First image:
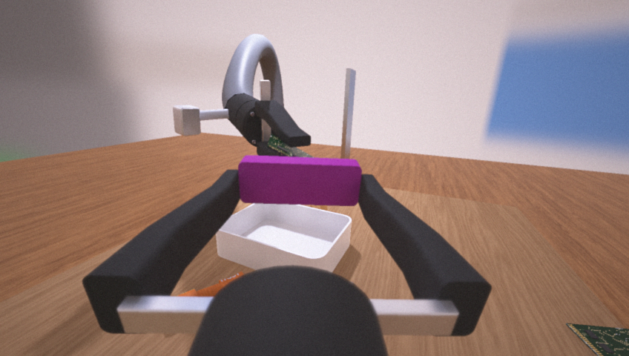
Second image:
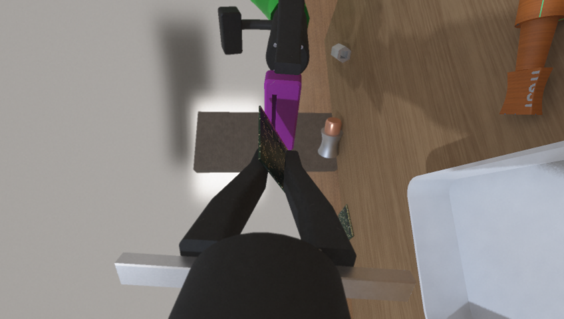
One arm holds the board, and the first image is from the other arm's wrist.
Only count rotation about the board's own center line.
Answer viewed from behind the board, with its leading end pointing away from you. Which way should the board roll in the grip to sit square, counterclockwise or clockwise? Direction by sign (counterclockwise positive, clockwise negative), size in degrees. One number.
-28

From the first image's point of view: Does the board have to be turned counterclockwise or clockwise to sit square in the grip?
Counterclockwise

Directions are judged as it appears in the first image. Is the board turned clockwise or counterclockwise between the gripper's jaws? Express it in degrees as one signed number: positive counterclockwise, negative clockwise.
-28

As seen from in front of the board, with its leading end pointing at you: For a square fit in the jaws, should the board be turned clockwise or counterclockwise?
Counterclockwise
